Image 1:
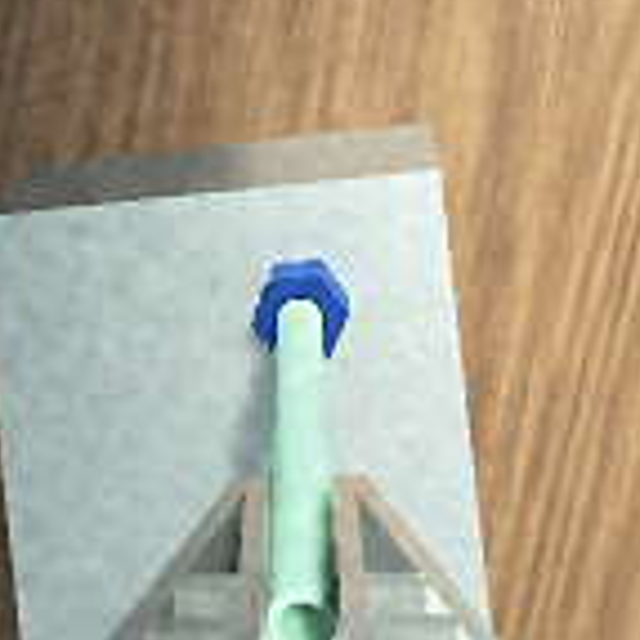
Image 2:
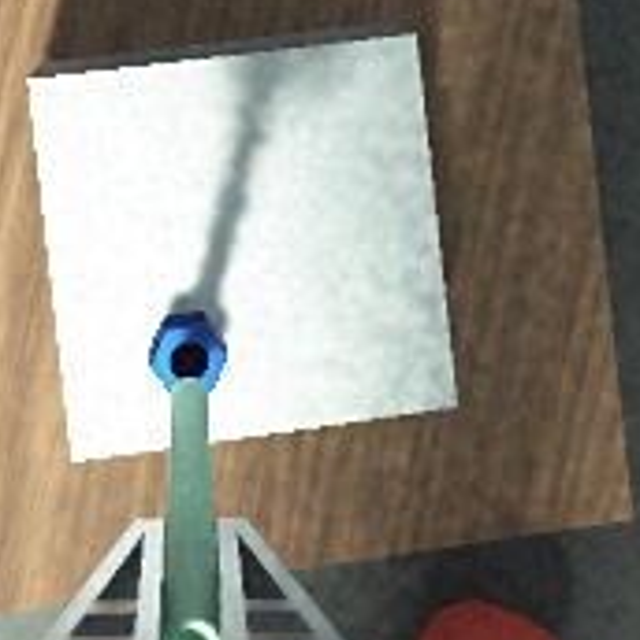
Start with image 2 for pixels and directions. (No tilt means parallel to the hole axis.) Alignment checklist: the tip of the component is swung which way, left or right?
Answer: right
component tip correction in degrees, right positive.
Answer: -3.1
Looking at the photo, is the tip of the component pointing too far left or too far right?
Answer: It's pointing too far right.
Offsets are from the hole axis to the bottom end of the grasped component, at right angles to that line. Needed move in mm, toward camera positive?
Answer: 3.0 mm
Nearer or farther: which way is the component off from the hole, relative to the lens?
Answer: Farther
